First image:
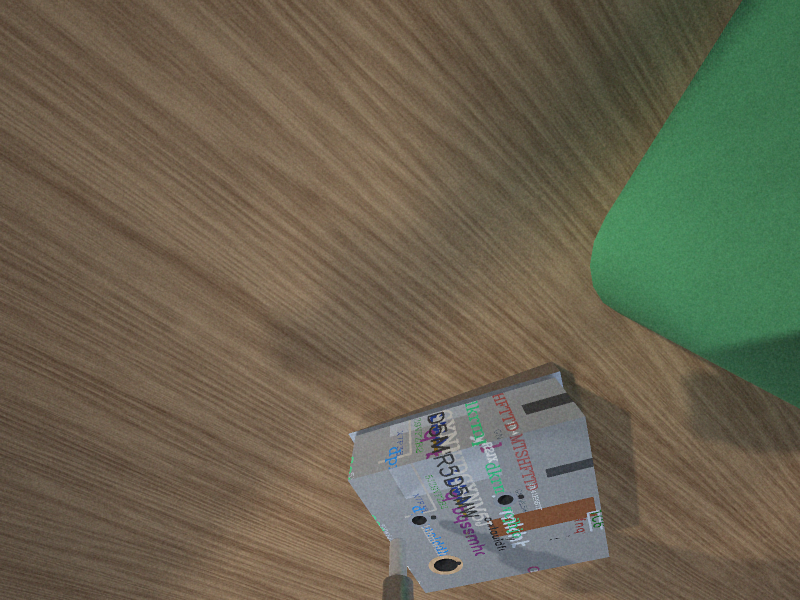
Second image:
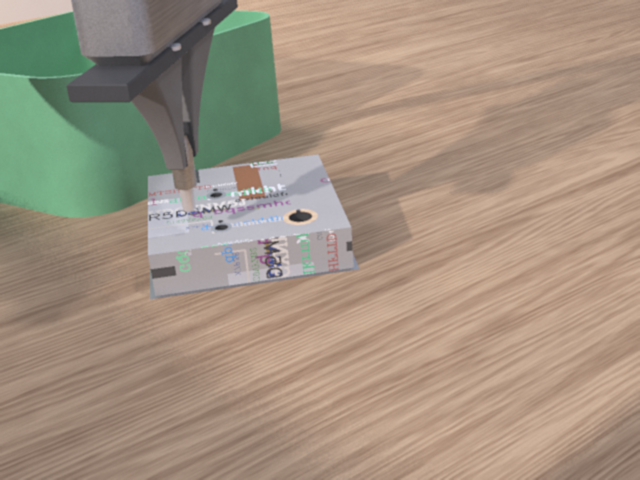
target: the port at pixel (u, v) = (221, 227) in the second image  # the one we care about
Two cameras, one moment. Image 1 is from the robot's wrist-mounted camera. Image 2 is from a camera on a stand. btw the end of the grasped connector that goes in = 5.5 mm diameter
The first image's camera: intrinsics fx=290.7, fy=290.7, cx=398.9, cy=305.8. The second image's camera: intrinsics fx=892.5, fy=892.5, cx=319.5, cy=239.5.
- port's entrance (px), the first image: (419, 520)
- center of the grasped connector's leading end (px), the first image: (398, 540)
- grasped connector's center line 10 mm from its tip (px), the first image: (398, 578)
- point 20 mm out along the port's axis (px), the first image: (423, 587)
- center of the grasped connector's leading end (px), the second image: (189, 210)
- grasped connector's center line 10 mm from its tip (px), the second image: (186, 187)
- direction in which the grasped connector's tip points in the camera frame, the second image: [0.07, 0.88, 0.47]
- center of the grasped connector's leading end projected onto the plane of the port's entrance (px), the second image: (193, 235)
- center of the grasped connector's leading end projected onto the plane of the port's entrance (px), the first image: (398, 504)

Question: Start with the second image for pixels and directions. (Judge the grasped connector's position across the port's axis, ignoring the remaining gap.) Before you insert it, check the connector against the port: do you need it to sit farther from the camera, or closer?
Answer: Farther

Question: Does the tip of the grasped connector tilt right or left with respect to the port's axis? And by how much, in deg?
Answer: 0 degrees
